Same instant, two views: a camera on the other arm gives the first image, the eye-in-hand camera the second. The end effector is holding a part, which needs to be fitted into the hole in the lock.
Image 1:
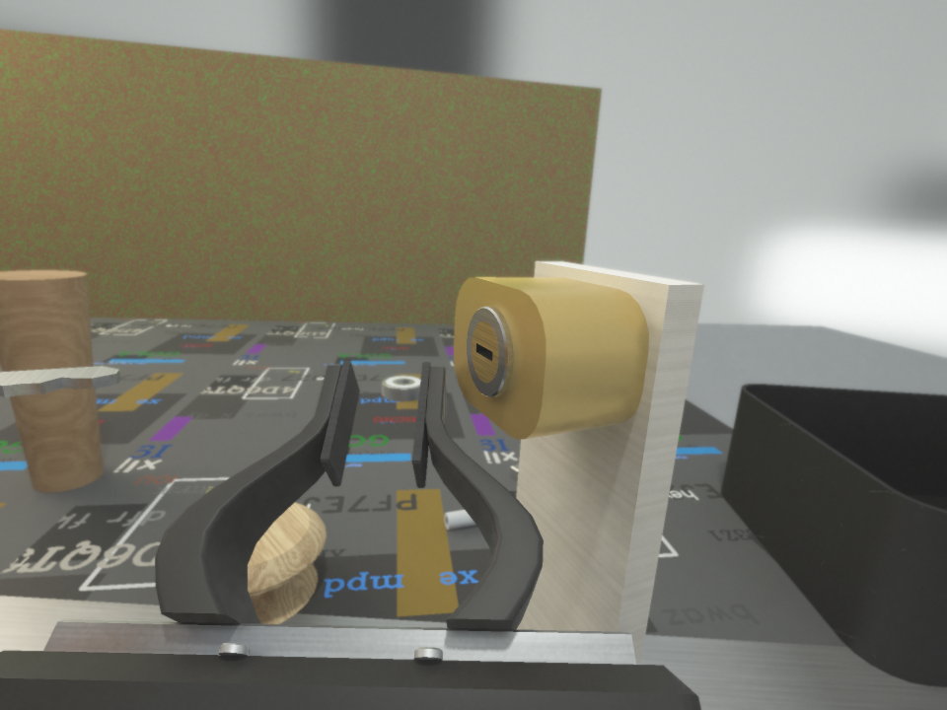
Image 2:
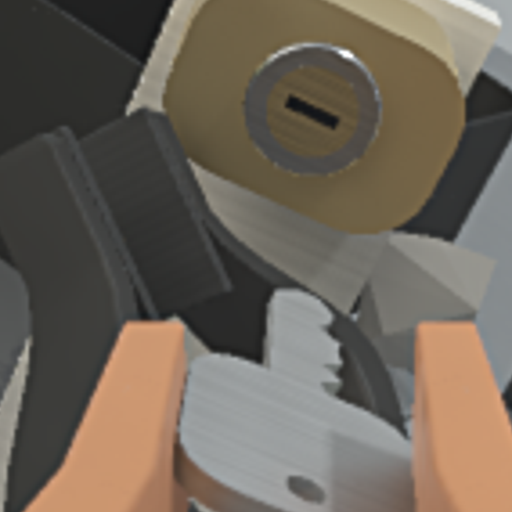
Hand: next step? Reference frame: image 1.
It's lined up and straight, so guide it straight in.
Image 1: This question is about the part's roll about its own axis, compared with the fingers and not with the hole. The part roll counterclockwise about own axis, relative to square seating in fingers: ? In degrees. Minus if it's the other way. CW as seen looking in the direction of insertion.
-26
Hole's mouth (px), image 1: (484, 352)
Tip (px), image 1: (118, 376)
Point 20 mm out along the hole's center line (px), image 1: (400, 357)
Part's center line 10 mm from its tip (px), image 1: (45, 381)
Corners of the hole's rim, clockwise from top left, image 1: (476, 343), (493, 352), (492, 361), (476, 352)
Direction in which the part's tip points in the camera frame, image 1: [0.91, -0.06, 0.42]
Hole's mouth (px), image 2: (312, 112)
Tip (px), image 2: (305, 301)
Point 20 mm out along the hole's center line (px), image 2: (311, 156)
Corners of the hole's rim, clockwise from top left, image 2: (290, 93), (341, 117), (334, 130), (283, 106)
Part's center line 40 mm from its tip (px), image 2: (299, 482)
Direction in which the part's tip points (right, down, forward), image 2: [0.00, -0.49, 0.87]
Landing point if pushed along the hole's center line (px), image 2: (312, 111)
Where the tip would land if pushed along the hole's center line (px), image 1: (484, 351)
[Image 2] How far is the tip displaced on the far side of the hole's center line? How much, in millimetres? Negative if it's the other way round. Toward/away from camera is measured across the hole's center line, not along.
-0.1
